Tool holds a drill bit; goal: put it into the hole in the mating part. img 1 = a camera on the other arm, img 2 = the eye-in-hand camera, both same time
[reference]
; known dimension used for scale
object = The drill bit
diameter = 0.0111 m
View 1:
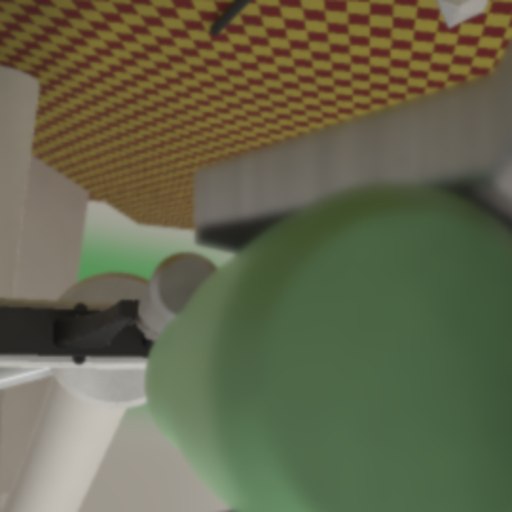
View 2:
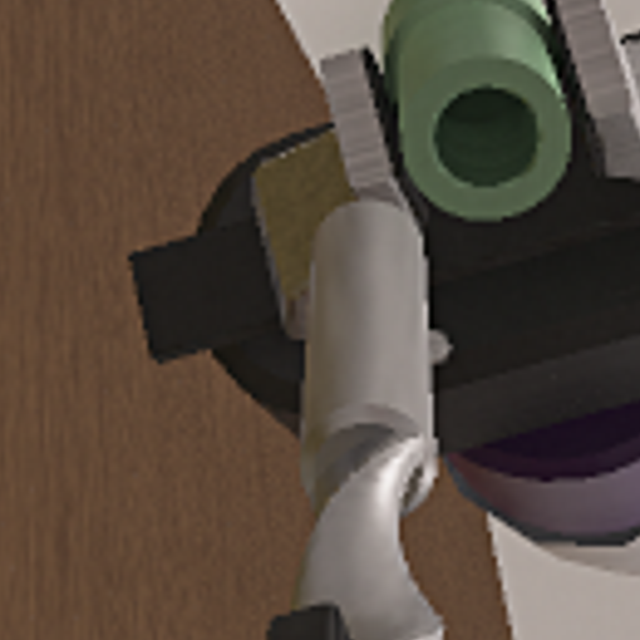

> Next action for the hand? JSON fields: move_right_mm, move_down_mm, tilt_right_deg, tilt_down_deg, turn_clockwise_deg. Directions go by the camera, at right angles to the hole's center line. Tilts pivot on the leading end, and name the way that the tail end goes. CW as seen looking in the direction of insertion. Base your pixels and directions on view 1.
{"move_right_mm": 0.6, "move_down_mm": 13.7, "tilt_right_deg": -4, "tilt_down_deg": 2, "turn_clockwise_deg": 0}
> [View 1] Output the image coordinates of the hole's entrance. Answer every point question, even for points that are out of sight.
(230,380)
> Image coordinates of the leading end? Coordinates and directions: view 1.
(188,288)
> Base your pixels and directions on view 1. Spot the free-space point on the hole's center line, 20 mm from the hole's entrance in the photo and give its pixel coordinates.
(199,380)
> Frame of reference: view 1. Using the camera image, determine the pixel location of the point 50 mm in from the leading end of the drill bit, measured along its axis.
(165,309)
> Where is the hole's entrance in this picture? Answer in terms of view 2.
(486,138)
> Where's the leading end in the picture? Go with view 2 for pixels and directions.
(368,247)
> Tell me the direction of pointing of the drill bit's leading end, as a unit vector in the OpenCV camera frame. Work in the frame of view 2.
[0.01, -0.30, 0.95]
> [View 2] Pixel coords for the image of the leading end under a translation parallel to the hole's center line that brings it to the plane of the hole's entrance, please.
(365,167)
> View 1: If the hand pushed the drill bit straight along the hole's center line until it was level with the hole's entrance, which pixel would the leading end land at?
(226,260)
